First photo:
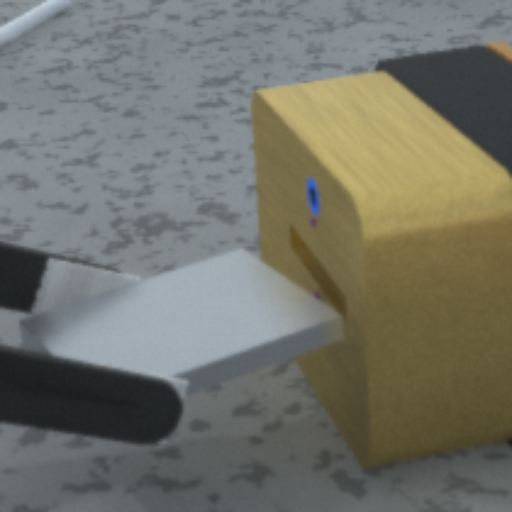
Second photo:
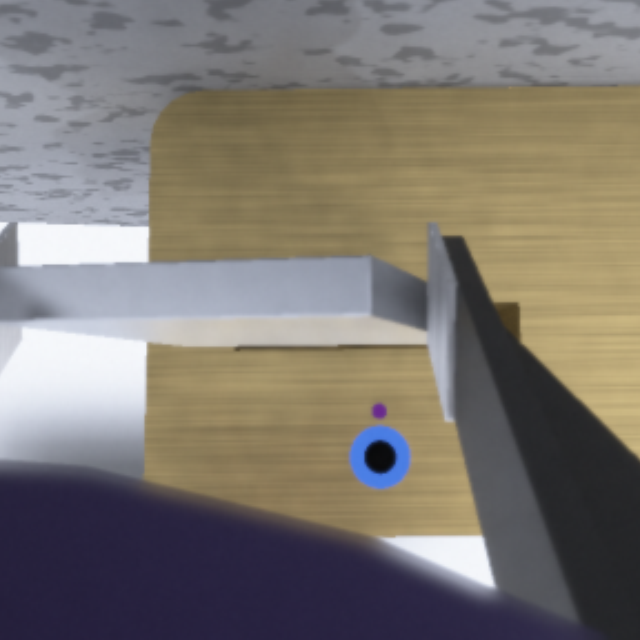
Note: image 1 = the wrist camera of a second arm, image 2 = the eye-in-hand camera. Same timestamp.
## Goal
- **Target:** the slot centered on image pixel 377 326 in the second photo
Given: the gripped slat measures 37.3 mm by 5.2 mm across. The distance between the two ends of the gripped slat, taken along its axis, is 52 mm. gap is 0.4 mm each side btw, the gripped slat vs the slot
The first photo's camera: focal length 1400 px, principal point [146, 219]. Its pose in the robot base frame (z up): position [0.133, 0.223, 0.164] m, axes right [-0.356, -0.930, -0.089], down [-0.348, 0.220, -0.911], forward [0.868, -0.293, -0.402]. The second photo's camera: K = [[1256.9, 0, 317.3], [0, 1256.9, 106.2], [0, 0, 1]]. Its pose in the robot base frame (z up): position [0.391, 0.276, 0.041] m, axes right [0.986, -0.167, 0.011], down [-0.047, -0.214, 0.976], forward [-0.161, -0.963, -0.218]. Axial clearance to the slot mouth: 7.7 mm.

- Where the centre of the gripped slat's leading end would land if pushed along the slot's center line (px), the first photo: [327, 284]
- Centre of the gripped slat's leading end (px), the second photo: [324, 324]

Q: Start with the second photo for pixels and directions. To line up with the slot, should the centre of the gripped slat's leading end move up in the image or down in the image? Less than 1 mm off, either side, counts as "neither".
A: neither

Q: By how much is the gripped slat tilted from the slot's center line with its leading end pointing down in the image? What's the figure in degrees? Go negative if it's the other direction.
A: +1
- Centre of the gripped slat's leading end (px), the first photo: [290, 291]
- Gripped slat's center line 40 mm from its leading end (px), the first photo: [114, 351]

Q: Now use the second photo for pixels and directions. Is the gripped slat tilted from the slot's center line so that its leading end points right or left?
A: Right
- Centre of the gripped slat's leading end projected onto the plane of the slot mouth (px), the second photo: [323, 327]
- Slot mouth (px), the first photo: [316, 270]
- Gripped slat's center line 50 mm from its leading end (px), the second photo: [175, 291]
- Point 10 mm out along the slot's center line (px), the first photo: [270, 278]

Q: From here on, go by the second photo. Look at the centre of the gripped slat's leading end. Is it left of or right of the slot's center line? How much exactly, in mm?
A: Left, 7.2 mm

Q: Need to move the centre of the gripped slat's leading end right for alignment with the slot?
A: Yes
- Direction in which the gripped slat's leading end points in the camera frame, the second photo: [0.27, 0.22, 0.94]
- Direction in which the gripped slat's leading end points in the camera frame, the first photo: [0.88, -0.27, 0.38]

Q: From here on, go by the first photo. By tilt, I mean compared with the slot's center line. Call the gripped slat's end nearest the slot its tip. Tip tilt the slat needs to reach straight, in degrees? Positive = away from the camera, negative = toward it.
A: -14°
